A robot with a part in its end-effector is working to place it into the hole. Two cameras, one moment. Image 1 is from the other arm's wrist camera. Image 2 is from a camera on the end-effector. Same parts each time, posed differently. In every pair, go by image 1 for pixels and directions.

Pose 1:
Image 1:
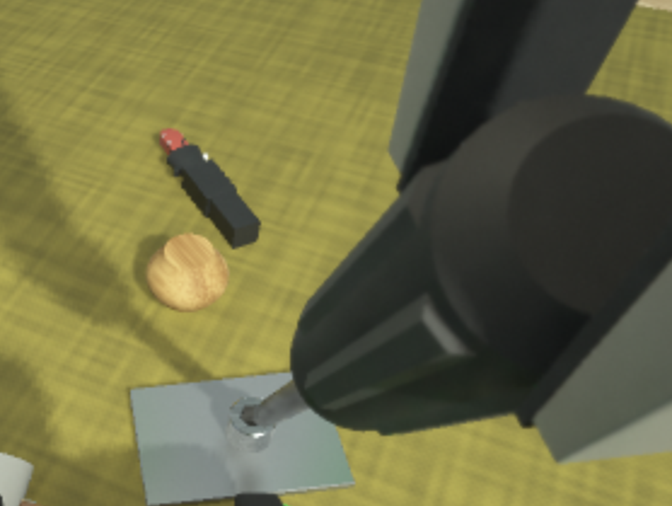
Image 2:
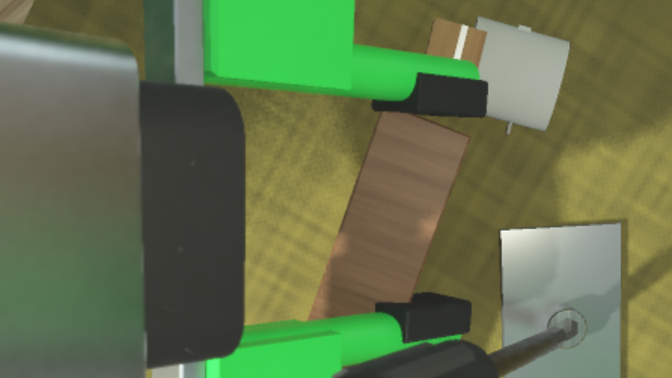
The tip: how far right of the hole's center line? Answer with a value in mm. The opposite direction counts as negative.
2.5
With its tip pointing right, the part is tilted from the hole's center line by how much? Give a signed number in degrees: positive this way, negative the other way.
-7
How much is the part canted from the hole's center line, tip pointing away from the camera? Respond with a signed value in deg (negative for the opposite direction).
27
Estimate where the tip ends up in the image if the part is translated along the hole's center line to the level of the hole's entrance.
(260, 428)

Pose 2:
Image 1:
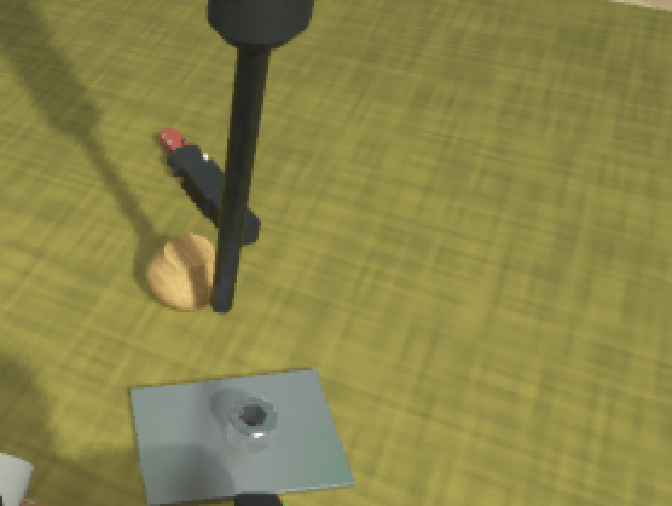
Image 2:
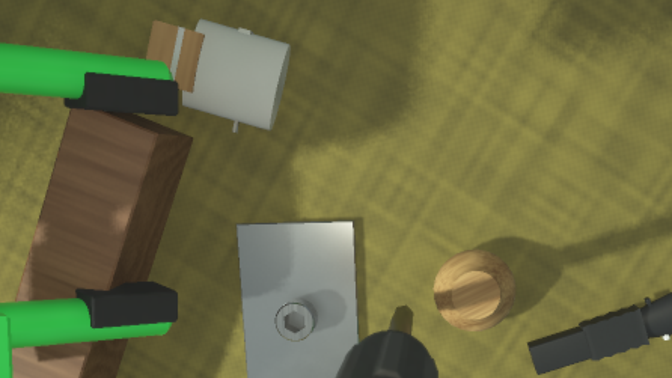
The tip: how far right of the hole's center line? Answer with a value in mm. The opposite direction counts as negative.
-12.5
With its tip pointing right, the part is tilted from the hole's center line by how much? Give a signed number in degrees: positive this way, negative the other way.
0
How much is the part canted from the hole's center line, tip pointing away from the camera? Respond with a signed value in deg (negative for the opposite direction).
0
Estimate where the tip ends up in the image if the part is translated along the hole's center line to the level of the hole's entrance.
(219, 317)

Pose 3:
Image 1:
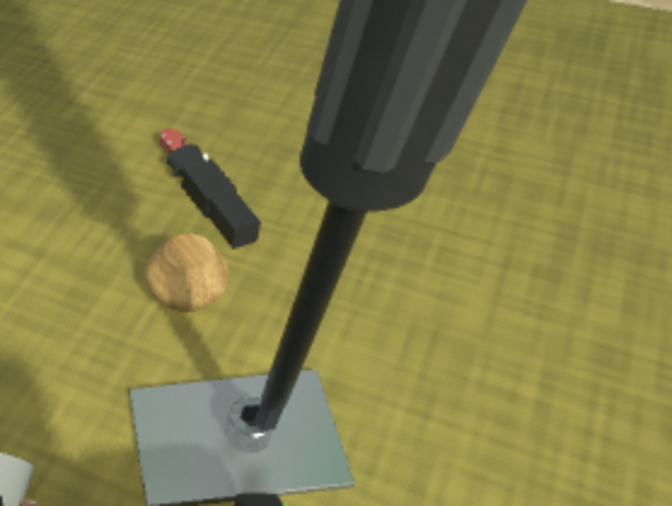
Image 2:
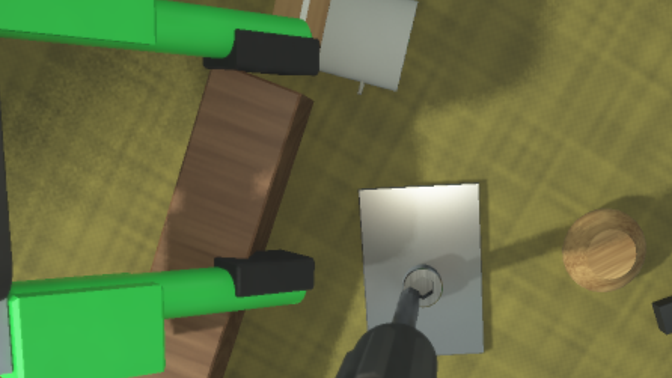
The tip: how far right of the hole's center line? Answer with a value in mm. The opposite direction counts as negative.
3.2
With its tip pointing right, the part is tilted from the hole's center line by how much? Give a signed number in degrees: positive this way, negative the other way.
-3
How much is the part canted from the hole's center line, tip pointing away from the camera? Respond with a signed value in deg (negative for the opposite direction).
3
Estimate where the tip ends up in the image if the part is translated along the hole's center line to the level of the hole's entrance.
(264, 427)

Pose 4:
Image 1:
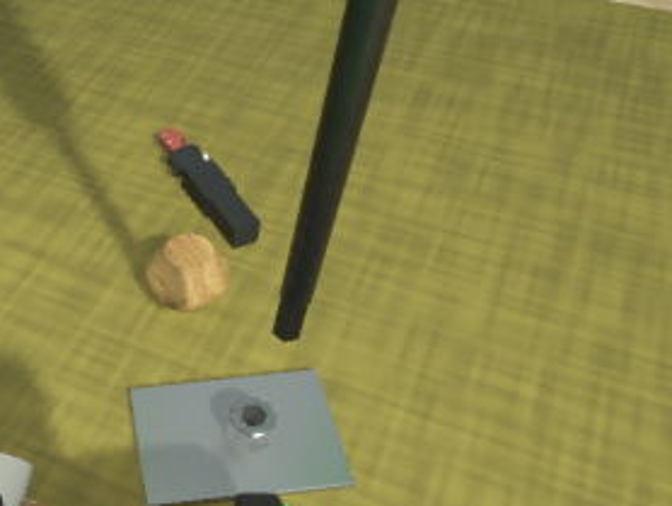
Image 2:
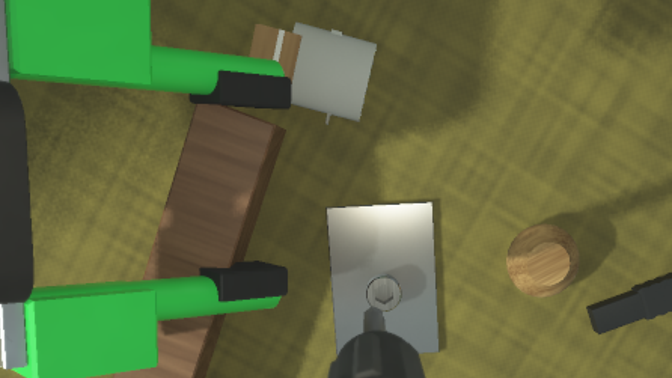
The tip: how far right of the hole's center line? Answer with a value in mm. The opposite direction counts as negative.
2.6
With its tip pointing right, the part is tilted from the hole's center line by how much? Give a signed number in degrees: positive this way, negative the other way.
0
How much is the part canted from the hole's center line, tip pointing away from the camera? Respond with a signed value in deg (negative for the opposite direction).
0
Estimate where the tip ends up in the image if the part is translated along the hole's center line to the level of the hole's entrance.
(261, 427)
